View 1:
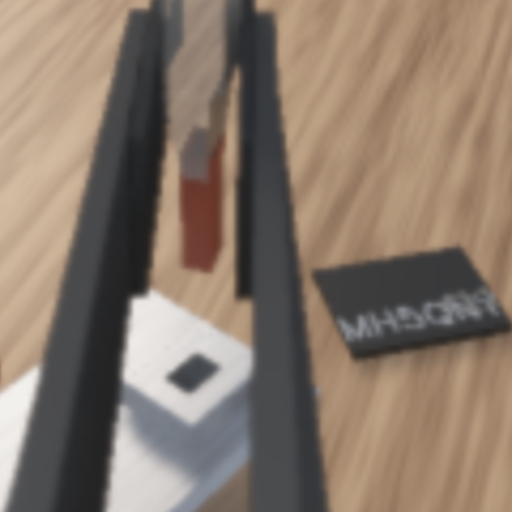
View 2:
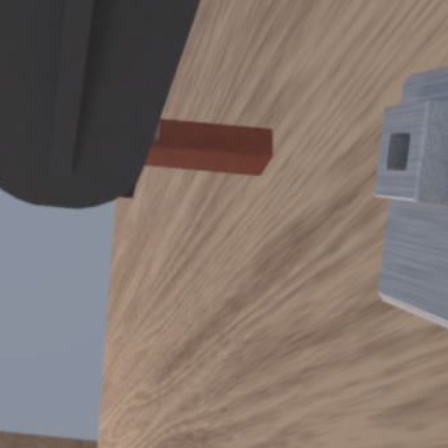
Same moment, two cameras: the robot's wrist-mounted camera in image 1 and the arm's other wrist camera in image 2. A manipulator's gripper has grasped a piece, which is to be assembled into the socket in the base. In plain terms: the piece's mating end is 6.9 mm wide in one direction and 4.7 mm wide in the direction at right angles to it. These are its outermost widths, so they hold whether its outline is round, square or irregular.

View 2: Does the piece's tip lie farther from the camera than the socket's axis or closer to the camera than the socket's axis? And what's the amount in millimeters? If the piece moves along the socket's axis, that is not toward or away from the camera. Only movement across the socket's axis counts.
Farther, 4.1 mm
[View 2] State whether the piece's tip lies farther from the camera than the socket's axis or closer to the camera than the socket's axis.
Farther
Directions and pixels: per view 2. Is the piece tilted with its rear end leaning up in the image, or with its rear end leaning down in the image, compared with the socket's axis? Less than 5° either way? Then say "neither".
neither
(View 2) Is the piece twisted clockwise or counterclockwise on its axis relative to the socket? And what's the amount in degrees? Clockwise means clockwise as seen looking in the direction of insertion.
Counterclockwise, 25°
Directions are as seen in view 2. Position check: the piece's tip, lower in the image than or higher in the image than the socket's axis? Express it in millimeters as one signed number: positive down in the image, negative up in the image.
1.9
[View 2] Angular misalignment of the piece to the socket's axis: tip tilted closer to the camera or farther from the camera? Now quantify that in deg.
0°
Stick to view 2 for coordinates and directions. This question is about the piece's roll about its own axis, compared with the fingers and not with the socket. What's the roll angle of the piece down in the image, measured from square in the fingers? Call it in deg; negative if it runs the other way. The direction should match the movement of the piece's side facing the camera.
13
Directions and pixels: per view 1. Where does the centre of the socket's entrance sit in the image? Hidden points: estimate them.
(192, 373)
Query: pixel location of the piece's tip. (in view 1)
(202, 256)
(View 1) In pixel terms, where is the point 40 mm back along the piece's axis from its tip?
(202, 9)
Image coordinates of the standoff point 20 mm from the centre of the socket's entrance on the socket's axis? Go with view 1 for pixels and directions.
(192, 262)
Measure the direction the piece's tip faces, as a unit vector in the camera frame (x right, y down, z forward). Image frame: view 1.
[0.00, 0.91, 0.40]
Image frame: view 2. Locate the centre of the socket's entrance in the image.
(398, 151)
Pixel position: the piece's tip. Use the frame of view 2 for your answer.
(266, 152)
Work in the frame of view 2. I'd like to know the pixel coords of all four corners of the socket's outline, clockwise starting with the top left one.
(390, 133), (411, 131), (406, 170), (386, 170)
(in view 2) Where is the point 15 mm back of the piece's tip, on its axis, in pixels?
(164, 143)
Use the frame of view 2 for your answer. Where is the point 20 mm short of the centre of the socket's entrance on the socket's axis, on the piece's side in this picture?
(257, 138)
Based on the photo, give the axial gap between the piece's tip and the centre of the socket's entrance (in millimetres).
17.5 mm
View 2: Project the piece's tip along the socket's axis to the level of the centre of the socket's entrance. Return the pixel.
(385, 163)
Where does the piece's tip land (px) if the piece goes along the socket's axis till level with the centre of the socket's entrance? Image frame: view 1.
(202, 351)
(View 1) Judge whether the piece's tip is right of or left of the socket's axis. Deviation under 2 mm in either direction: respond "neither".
neither
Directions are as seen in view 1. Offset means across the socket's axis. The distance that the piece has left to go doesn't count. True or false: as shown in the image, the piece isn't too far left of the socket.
True
